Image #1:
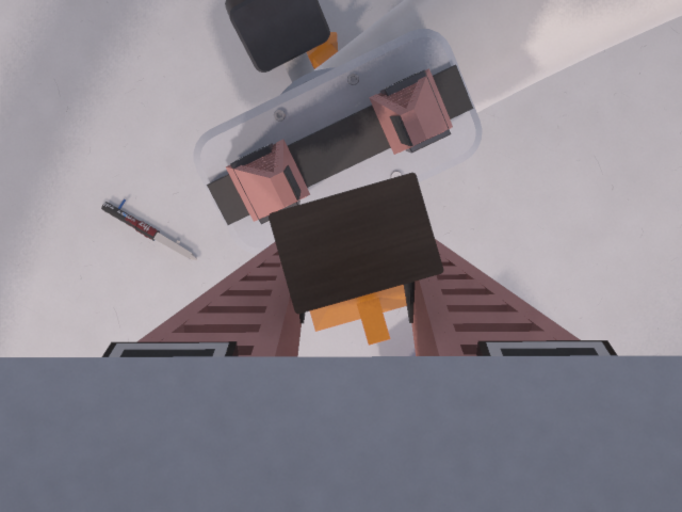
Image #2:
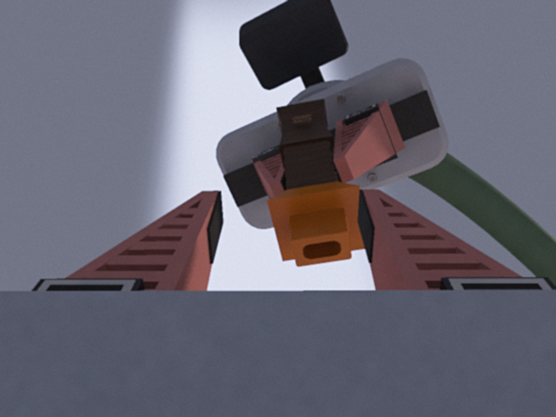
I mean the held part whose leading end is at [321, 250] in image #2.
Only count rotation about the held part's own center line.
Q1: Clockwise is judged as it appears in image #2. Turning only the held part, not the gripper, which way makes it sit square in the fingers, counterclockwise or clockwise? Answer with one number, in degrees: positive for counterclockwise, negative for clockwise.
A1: 15
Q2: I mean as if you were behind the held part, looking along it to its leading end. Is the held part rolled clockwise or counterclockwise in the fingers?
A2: Counterclockwise
